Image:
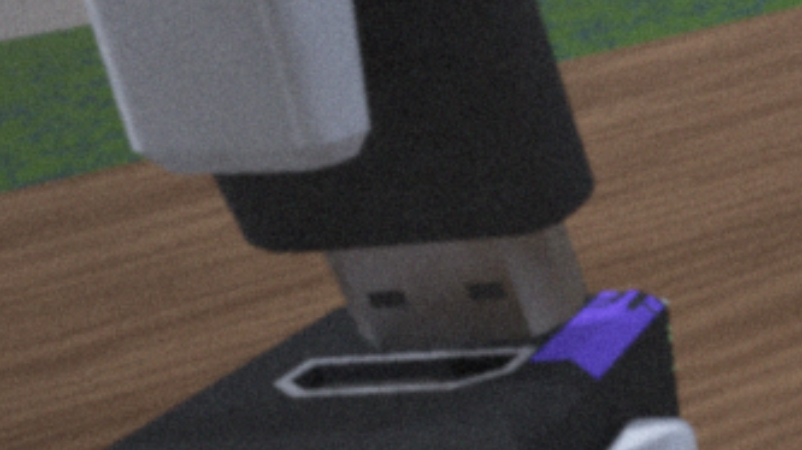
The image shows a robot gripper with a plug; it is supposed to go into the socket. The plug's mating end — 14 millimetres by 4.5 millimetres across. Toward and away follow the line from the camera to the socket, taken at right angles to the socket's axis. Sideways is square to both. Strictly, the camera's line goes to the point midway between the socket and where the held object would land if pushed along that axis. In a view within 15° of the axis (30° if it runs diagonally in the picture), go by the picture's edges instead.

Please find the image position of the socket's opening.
(400, 372)
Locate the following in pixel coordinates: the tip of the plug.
(472, 323)
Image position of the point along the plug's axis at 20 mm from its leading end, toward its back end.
(365, 63)
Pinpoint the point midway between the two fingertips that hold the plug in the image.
(368, 125)
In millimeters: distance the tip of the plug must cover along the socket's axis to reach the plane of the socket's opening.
4.3 mm
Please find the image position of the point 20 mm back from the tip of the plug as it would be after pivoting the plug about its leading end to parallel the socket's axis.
(430, 31)
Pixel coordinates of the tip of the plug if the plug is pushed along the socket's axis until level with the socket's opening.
(481, 382)
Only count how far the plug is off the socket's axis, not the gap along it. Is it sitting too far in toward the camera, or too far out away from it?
Too far in toward the camera
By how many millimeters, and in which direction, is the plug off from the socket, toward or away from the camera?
5.4 mm toward the camera
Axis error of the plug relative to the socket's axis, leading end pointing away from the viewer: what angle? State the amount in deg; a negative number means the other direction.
15.1
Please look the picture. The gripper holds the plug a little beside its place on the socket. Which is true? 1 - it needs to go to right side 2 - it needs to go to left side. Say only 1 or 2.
2
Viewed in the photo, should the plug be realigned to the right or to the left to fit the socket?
Left
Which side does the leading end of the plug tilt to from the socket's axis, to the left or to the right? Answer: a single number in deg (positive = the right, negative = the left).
10.5
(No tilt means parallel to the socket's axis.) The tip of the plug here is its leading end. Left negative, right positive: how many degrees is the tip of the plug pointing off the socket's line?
10.5°
